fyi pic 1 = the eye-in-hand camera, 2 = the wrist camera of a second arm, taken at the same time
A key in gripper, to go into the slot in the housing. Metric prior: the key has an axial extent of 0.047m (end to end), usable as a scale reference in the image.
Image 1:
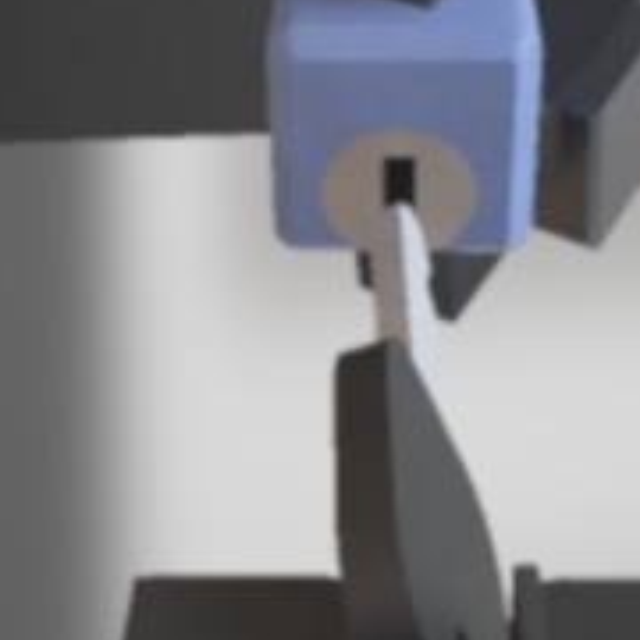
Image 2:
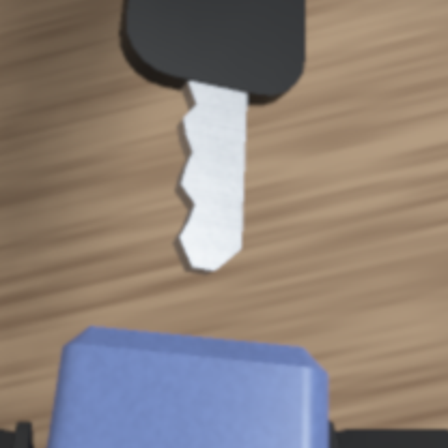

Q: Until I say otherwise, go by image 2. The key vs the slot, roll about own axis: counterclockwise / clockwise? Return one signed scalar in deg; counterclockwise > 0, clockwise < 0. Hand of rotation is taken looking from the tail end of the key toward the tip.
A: +21
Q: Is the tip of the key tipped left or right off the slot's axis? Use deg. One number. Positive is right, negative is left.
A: +1
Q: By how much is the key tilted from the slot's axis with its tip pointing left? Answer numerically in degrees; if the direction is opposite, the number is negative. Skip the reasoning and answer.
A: -1
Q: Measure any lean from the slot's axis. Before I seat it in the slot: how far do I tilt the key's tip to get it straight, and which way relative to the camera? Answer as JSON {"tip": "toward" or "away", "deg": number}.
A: {"tip": "toward", "deg": 3}
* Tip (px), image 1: (400, 224)
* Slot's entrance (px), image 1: (399, 195)
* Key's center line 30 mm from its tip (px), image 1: (424, 504)
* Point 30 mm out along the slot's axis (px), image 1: (401, 435)
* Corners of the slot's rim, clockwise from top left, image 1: (382, 155), (416, 155), (414, 233), (382, 233)
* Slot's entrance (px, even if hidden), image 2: (155, 355)
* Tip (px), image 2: (199, 270)
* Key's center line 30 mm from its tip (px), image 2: (213, 41)
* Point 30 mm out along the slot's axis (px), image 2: (180, 110)
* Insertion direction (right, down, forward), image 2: [-0.11, 0.85, -0.52]
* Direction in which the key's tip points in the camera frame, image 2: [-0.09, 0.87, -0.48]
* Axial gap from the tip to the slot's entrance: 10 mm
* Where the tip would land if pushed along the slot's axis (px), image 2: (193, 359)
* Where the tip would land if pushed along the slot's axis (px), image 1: (400, 160)
